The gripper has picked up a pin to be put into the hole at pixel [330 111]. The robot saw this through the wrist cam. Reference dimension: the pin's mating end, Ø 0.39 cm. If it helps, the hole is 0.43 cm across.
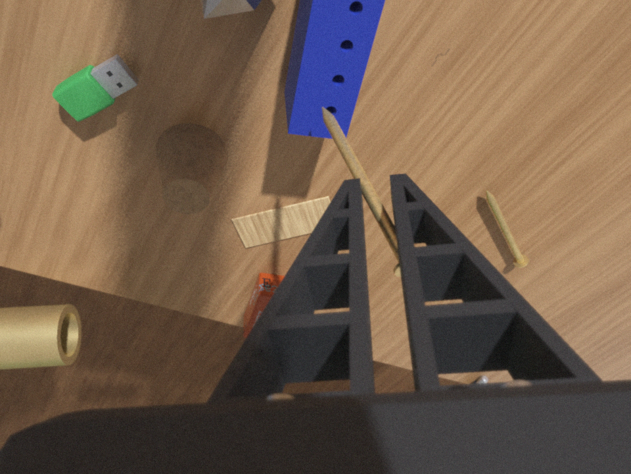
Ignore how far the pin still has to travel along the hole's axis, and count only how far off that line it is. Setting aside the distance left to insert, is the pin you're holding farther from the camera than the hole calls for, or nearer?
Nearer
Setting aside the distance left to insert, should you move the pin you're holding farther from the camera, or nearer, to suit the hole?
Farther
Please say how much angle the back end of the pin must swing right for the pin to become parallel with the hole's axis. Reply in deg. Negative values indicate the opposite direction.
-13.1
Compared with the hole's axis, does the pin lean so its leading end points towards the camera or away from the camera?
Towards
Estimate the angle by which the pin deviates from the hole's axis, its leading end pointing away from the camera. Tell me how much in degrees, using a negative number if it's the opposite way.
-13.4
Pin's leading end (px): (322, 107)
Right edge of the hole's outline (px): (336, 110)
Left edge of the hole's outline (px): (324, 112)
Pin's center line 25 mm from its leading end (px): (350, 159)
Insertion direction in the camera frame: [-0.09, -0.71, 0.69]
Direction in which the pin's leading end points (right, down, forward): [-0.35, -0.79, 0.51]
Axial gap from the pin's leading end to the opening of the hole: 8 mm
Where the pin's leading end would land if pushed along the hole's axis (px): (320, 95)
